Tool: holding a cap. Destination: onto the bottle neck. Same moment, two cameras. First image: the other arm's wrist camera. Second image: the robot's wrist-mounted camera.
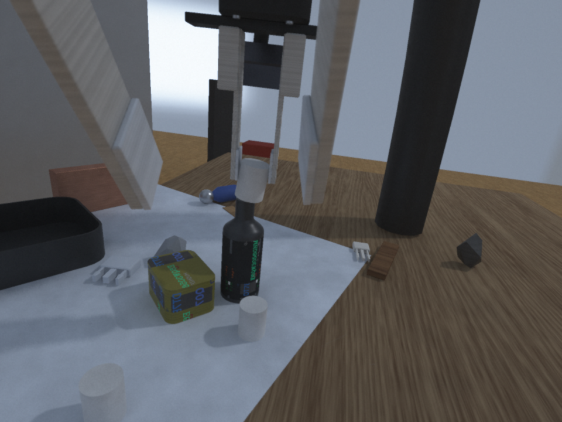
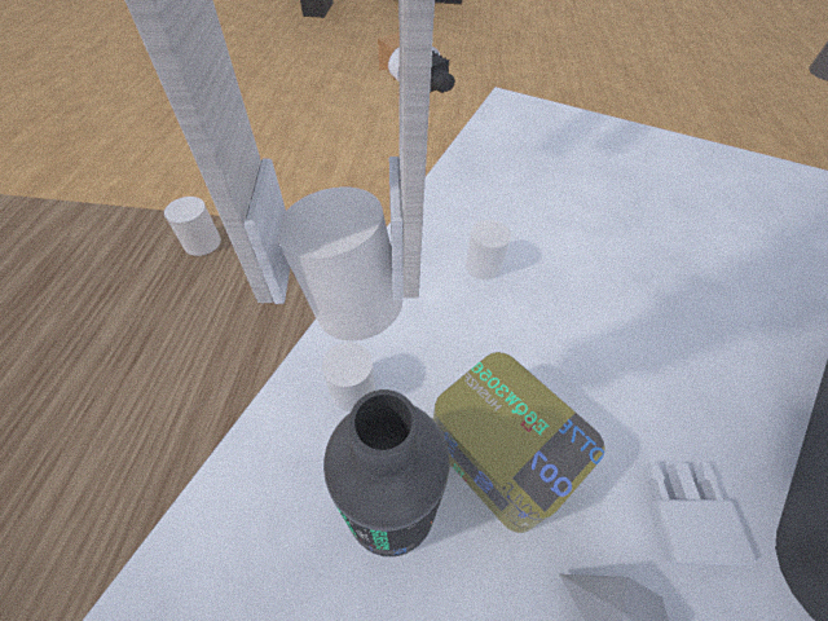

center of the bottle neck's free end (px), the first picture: (245, 198)
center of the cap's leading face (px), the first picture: (248, 196)
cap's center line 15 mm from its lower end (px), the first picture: (252, 179)
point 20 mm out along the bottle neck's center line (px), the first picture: (246, 177)
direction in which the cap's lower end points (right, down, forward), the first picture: [-0.24, 0.88, 0.41]
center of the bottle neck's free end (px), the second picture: (383, 421)
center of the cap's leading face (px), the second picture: (359, 305)
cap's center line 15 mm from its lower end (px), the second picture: (345, 265)
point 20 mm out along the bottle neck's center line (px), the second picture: (380, 386)
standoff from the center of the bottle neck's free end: 11.4 mm
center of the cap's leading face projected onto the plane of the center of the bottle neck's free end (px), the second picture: (362, 328)
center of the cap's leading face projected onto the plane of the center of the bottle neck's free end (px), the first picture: (247, 209)
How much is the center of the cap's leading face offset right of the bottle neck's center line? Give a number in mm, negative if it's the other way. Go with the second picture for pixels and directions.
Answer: -2.5
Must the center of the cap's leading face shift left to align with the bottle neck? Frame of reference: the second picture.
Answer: no
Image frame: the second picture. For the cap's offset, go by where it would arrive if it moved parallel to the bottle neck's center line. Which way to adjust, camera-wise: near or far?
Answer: Near.
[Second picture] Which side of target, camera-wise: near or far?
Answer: Far.
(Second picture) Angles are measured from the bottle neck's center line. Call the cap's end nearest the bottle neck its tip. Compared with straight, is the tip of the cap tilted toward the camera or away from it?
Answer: The tip is tilted 5° toward the camera.
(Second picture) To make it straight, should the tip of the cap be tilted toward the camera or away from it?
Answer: The tip should be tilted 5° away from the camera.
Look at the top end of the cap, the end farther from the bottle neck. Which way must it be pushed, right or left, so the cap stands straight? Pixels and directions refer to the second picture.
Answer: Right
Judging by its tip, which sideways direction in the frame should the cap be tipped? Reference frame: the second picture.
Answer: Left
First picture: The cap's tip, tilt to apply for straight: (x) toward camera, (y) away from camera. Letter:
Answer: x
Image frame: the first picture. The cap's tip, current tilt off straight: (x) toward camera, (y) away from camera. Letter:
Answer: y
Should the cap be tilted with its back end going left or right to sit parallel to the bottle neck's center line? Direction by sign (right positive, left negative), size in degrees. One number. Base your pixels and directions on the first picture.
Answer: -8
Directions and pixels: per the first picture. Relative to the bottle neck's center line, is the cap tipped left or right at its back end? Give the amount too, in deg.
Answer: 8° right
